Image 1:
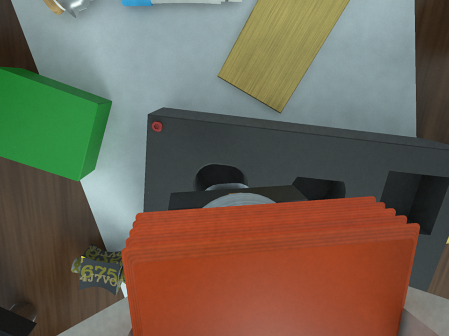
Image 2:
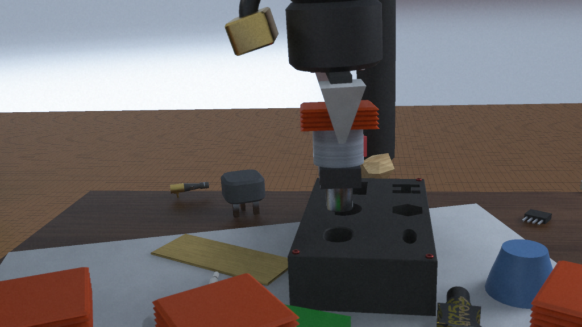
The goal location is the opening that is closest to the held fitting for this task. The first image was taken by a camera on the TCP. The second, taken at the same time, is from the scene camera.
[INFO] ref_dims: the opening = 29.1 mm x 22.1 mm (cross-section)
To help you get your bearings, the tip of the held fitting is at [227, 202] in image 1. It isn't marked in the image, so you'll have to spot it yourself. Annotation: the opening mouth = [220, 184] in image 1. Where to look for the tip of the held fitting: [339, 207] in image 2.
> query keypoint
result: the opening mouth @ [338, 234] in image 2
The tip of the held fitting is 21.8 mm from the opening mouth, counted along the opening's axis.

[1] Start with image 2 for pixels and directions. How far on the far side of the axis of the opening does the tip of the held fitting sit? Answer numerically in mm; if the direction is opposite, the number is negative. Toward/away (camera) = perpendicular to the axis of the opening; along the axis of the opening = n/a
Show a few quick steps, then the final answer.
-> Image 2: tip at [339, 207], opening at [338, 234]
Image 1: tip at [227, 202], opening at [220, 184]
Let g be the gap along the axis, d the offset away from image 2's camera, and s the offset to the right in image 2
s ≈ 1.4 mm
In image 2 it looks 21.2 mm out along the axis: 0.92 g + 0.4 d = 21.2
In image 1 it looks 2.9 mm across the axis (right is positive): 1.0 d - 0.06 s = 2.9
Solving: g = 21.7 mm, d = 3.0 mm
=> 3.0
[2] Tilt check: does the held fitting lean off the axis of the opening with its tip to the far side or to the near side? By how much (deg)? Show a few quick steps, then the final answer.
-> If it were straight, the held fitting would be seen about 69° from end-on
It's seen about 74° from end-on
Its back end leans 74 - 69 = 5° to the far side, so its tip points to the near side
=> Near side, 5 deg
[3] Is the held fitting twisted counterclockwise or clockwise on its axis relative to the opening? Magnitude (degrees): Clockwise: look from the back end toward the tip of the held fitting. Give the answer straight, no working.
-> Counterclockwise, 8 deg
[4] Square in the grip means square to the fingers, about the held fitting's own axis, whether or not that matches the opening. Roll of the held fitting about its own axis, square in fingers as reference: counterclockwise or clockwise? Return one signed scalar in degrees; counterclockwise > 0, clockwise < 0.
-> -2
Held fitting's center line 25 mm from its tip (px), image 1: [235, 227]
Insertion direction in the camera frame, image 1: [-0.02, -0.28, 0.96]
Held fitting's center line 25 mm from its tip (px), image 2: [338, 176]
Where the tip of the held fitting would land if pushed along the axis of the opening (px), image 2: [339, 232]
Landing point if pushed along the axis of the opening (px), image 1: [225, 186]
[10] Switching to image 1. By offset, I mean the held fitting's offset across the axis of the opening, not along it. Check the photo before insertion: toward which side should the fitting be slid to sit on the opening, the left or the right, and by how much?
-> The left, 2.9 mm
